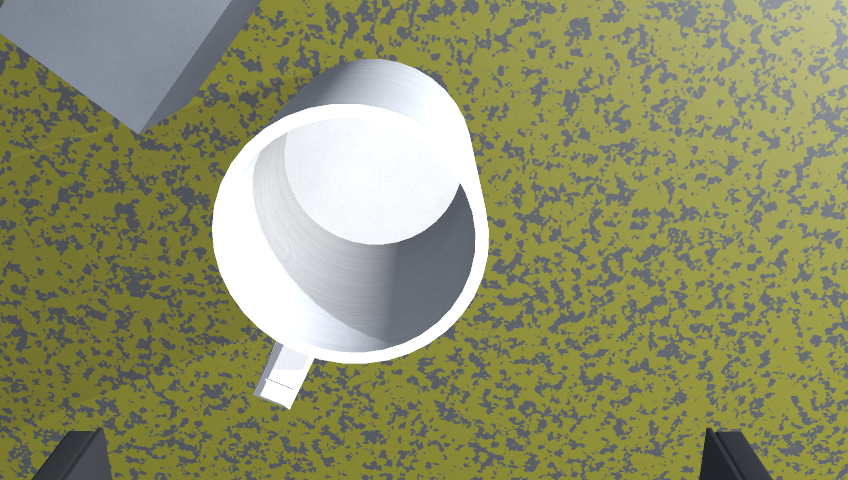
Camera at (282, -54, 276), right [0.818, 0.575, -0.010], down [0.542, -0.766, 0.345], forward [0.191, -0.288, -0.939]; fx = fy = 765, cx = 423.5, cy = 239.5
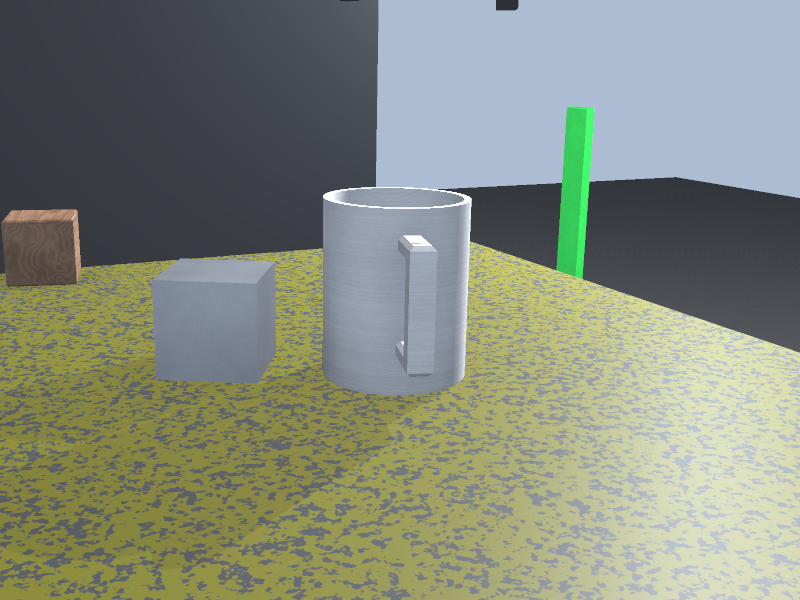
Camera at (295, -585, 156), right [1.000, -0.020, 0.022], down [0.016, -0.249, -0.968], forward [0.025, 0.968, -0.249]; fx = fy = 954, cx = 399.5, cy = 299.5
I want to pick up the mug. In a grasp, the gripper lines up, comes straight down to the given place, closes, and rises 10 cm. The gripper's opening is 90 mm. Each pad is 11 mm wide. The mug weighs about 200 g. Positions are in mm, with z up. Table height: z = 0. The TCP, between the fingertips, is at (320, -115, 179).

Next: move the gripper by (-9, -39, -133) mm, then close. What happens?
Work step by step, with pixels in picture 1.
Open fingertips: (191, 277) and (466, 277)
Their height above the table: 46 mm
Way in: clear.
The fingers overlap it by 43 mm from their tips.
Width at the pads: 50 mm
Once gripped, the pads press on it head-on.
Weight: about 200 g
Center of mass: (358, 204), 24 mm horizontally from the middle of where it's gripped
The pads can hold that.
Answer: It's held firmly, and lifts cleanly.

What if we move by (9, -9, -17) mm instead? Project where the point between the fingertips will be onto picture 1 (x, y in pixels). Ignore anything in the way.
(419, 461)
